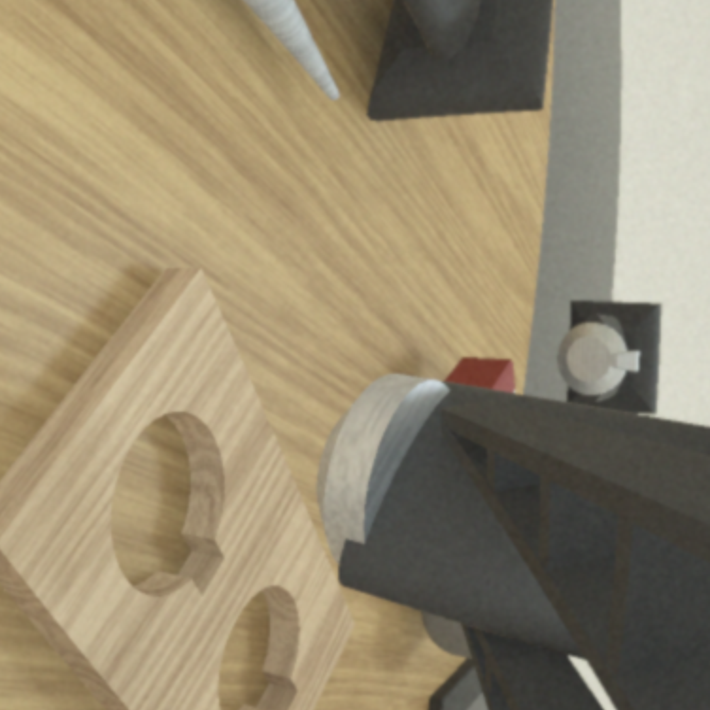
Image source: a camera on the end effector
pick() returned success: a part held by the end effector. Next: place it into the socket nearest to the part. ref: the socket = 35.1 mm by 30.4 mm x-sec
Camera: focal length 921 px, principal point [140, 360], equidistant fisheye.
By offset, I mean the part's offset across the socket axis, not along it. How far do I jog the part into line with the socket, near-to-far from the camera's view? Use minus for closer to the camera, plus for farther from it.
-2.3 mm
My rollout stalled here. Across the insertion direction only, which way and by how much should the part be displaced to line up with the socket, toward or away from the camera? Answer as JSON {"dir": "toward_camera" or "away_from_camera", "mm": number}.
{"dir": "toward_camera", "mm": 2.3}
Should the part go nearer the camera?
Yes
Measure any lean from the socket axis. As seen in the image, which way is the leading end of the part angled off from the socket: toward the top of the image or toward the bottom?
top
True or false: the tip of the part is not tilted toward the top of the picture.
False
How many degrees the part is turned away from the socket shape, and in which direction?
4° counterclockwise
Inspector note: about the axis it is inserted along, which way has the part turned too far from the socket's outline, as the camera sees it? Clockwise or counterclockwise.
counterclockwise
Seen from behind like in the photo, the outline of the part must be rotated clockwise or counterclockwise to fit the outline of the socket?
clockwise
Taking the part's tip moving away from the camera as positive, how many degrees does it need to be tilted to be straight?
-4°
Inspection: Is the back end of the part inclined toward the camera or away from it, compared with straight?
The back end is inclined 4° toward the camera.
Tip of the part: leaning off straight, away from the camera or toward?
Away
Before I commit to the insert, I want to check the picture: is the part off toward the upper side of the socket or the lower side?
It's off toward the upper side in the picture.
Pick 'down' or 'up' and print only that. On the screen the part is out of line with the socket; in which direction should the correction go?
down
